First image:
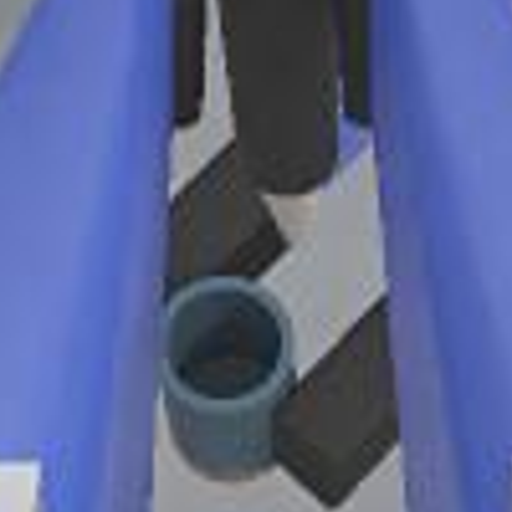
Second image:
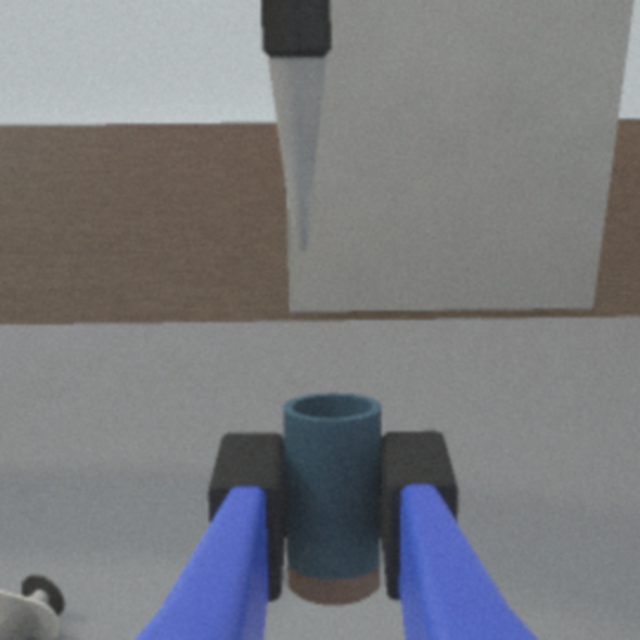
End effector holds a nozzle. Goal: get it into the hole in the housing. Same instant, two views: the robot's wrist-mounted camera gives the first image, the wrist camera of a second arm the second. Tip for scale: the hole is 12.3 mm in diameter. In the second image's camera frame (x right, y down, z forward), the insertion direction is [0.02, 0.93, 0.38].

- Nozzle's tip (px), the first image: (295, 242)
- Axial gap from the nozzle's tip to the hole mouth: 24.3 mm

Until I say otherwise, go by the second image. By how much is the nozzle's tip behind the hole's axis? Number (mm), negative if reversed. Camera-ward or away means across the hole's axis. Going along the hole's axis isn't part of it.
-7.2

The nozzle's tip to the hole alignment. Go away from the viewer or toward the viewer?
Away
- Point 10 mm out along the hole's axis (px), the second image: (331, 341)
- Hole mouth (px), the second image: (332, 406)
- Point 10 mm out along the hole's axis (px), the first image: (220, 314)
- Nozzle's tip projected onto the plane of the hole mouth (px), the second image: (304, 420)
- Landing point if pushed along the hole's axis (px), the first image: (297, 319)
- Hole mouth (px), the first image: (223, 343)
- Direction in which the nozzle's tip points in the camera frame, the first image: [0.03, 0.43, 0.90]
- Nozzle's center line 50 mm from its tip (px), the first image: (279, 39)

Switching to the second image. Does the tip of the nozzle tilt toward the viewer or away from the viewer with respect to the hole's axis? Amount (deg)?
Toward, 1.4 degrees
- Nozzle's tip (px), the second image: (301, 251)

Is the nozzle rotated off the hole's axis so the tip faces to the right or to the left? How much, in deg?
Right, 0.1 degrees
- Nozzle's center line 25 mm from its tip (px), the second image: (297, 54)

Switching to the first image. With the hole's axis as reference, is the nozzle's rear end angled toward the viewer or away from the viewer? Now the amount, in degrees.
Toward, 1.0 degrees

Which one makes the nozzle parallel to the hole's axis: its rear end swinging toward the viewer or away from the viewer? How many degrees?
Away, 1.0 degrees
